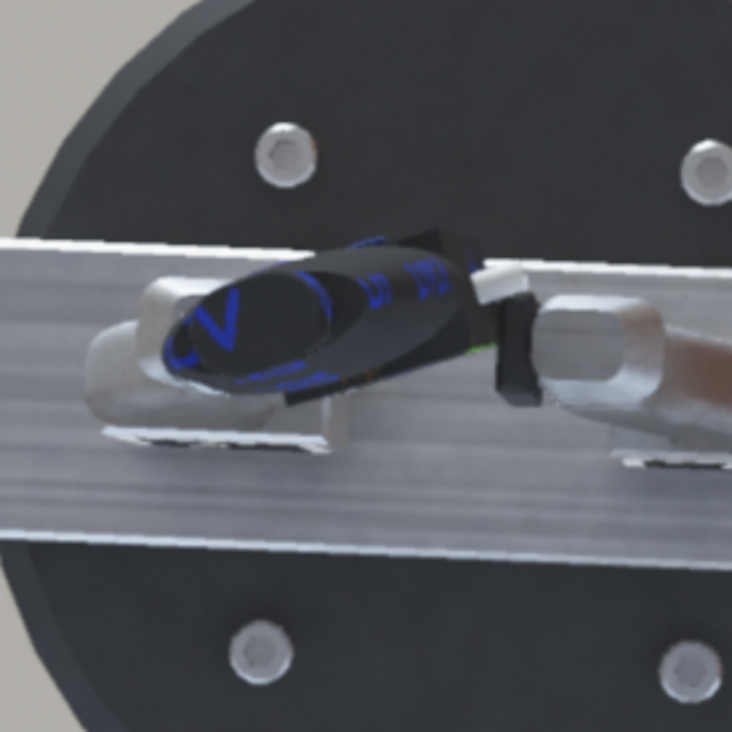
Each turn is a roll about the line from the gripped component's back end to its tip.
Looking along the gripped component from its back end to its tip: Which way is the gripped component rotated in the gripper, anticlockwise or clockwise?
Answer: clockwise
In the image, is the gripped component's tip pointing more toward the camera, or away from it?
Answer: toward
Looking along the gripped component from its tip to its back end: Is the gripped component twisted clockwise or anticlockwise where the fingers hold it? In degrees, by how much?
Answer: 20° anticlockwise
